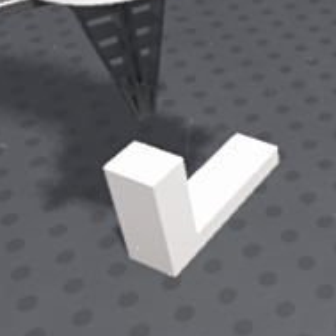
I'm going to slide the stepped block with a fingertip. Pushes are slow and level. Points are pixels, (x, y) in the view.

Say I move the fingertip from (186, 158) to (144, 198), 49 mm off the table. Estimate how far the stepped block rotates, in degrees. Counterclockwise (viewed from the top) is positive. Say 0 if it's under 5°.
0
